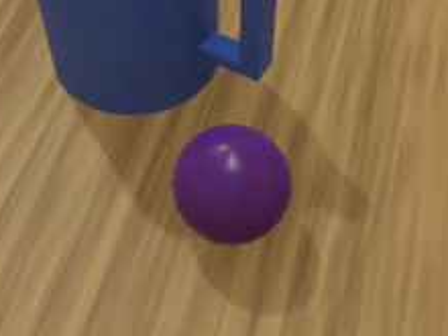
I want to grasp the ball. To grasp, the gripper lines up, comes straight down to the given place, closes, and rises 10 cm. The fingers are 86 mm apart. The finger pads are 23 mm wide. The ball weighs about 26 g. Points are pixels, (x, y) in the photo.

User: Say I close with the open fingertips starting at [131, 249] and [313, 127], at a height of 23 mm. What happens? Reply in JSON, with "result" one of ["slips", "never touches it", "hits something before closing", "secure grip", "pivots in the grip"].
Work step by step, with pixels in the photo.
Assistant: Way in: clear.
The fingers overlap it by 20 mm from their tips.
Width at the pads: 43 mm
Once gripped, the pads press on it about 10° from head-on.
Weight: about 26 g
Center of mass: [232, 185], 1 mm horizontally from the middle of where it's gripped
The pads can hold that.
Answer: {"result": "secure grip"}
